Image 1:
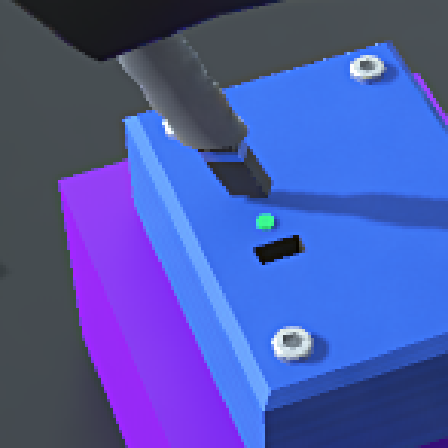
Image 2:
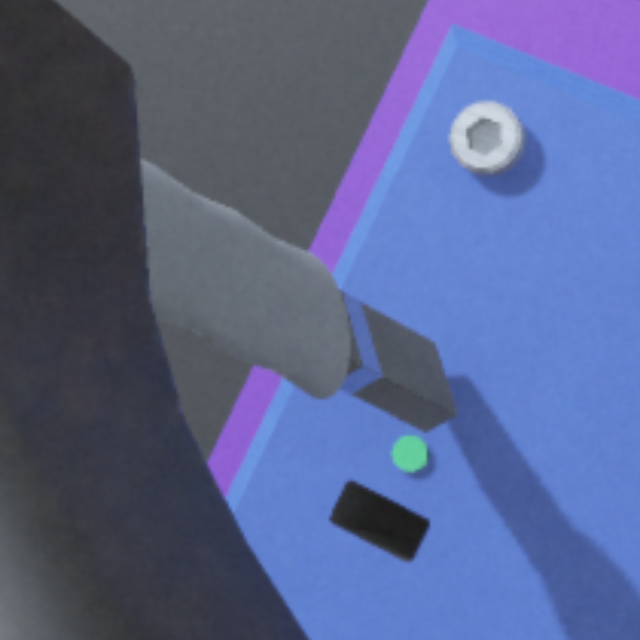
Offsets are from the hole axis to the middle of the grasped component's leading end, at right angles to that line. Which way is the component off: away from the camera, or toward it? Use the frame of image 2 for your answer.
toward

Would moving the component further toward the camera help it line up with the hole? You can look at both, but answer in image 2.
No

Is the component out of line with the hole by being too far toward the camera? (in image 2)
Yes

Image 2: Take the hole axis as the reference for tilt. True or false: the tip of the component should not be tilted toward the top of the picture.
False

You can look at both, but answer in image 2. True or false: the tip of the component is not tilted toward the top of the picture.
True

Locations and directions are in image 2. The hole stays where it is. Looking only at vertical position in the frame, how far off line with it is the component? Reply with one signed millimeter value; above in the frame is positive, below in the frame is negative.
+7.9 mm

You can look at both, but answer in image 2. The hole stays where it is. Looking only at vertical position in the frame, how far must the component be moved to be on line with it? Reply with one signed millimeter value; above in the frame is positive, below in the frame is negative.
-7.9 mm

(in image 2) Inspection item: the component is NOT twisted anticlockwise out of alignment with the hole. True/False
True

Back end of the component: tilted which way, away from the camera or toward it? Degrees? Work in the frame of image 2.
Away from the camera, 22°
